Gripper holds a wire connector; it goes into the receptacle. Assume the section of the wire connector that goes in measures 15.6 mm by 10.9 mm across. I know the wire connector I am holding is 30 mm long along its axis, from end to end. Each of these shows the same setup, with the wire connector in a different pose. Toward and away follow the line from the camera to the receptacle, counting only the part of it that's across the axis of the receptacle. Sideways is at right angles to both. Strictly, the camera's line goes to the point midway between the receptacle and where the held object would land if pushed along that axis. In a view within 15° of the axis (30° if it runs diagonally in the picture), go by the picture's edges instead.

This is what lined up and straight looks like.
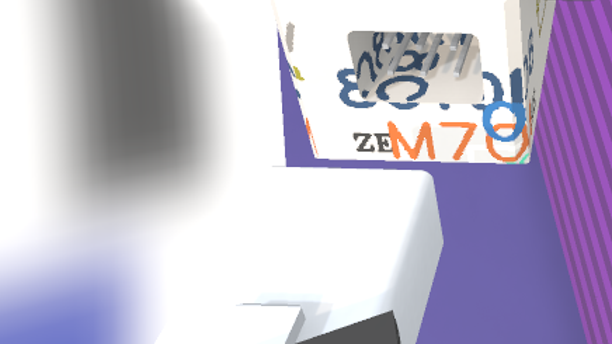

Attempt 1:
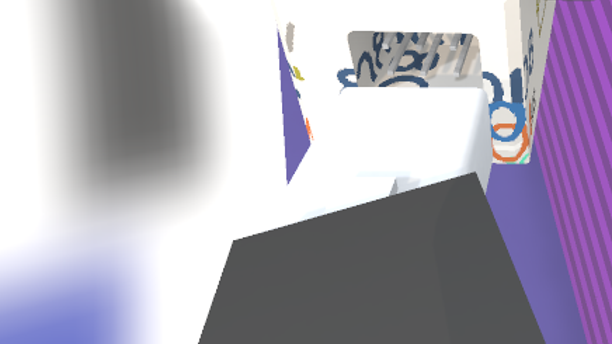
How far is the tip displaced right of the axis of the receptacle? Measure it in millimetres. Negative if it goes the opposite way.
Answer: 2.7

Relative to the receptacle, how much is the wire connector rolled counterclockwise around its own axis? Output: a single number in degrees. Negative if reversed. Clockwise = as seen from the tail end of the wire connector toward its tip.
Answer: 0

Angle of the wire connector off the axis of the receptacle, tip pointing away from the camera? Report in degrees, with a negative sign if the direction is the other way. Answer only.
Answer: 2

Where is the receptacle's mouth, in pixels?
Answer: [417, 68]

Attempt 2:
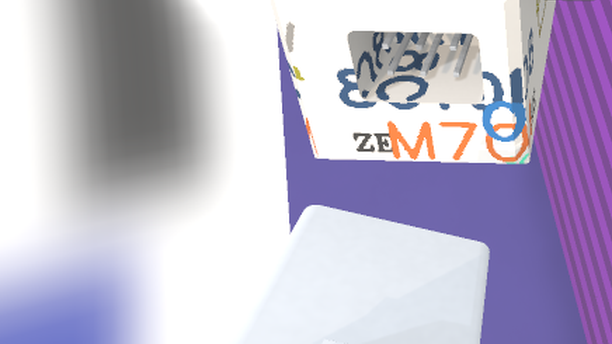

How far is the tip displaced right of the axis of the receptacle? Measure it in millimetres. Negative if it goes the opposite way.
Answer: 4.5

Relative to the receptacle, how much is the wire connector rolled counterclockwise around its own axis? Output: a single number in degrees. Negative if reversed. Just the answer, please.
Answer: -19

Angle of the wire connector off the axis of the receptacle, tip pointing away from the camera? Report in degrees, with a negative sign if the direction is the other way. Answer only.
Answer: 18

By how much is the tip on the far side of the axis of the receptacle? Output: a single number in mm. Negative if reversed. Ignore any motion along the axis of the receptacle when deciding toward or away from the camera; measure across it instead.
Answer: -2.3

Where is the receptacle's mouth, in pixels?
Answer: [417, 68]

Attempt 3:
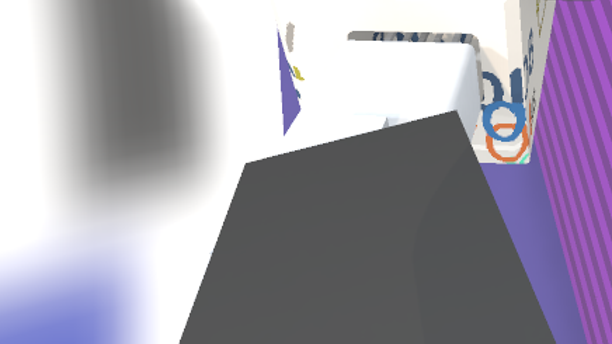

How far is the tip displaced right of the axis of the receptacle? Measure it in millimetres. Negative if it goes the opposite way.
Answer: 0.0

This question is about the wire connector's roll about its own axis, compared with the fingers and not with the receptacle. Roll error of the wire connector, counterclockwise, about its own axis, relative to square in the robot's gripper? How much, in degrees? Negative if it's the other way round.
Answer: 0

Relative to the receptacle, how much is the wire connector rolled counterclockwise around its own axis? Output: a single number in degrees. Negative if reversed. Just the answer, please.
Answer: 0

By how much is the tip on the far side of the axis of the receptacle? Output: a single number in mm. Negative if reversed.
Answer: 0.0

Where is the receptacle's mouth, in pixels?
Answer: [417, 68]
